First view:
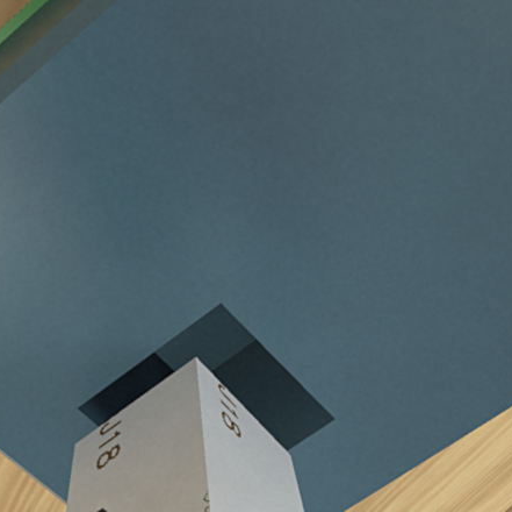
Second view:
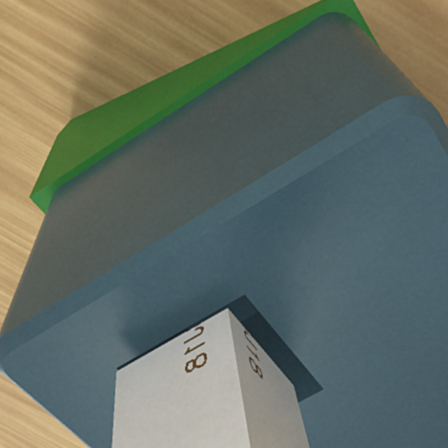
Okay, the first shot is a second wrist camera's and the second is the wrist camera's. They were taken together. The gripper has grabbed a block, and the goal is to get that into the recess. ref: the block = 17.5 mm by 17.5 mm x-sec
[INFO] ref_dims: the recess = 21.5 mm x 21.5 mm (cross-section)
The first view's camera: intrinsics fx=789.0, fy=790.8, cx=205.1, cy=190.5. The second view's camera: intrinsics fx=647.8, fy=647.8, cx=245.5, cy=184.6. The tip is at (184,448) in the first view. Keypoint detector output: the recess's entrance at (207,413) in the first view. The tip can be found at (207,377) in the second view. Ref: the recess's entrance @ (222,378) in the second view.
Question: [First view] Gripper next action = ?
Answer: Swing the block's rear end 3° farther from the camera, pivoting on its tip. Move the block 3.0 mm right and 2.4 mm closer to the camera. Then slide it straight in.

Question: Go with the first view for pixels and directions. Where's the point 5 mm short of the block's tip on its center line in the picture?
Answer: (185,479)

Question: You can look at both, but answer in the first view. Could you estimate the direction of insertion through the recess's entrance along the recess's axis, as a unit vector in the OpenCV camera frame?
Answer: [-0.05, -0.41, 0.91]

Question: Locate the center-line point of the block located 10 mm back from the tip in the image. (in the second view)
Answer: (214,437)

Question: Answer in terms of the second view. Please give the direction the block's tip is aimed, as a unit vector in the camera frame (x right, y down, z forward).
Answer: [-0.13, -0.48, 0.87]

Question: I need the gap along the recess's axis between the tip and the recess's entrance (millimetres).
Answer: 2.8 mm

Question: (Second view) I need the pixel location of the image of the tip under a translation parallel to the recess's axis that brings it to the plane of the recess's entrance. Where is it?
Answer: (207,363)

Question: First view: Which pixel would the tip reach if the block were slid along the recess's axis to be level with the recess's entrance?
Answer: (183,431)
